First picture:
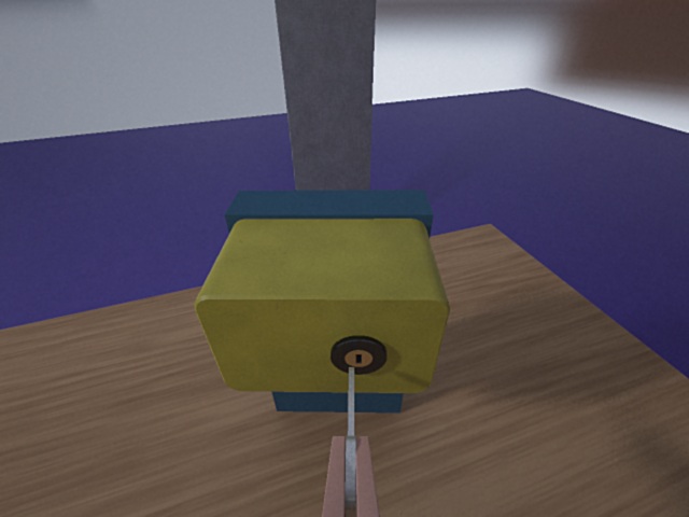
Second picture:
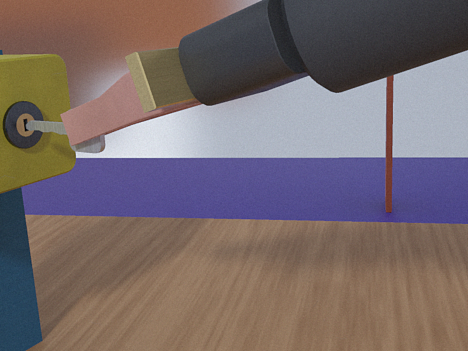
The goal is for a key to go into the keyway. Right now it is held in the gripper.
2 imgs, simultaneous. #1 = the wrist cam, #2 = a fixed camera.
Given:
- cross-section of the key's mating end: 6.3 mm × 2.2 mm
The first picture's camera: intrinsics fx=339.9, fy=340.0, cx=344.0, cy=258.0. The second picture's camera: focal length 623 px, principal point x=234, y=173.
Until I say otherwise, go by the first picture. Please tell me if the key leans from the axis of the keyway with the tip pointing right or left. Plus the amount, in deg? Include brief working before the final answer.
Tip at x=351, y=368
50 mm back along its center line: x=350, y=505
If it were straight, that would be at x=350, y=505
The difference has a component of 0.1 px left
At about 3.15 px/mm, that's 0.1 / 3.15 = 0.0 mm
Its rear end leans asin(0.0 / 50) = 0° that way
Final answer: 0 degrees

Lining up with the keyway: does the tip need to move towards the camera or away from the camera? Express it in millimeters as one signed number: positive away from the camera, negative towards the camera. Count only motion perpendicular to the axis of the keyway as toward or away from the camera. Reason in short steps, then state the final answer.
The first picture: tip at x=351, y=368, keyway at x=358, y=358
The second picture: tip at x=27, y=126, keyway at x=25, y=125
Let g be the gap along the axis, d the offset away from the first picture's camera, and s the offset to the right in the first picture
s ≈ -3.2 mm
In the first picture it looks 4.1 mm out along the axis: 0.81 g + 0.58 d + 0.01 s = 4.1
In the second picture it looks 0.6 mm across the axis (down is positive): 0.97 d - 0.24 s = 0.6
Solving: g = 5.2 mm, d = -0.2 mm
Final answer: 0.2
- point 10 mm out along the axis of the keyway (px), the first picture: x=358, y=378
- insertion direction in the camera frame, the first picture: [0.02, -0.61, 0.79]
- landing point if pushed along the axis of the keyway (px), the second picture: x=21, y=125
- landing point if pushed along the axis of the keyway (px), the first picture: x=351, y=358

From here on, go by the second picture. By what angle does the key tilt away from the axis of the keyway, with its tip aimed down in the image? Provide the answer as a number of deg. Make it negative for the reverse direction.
0
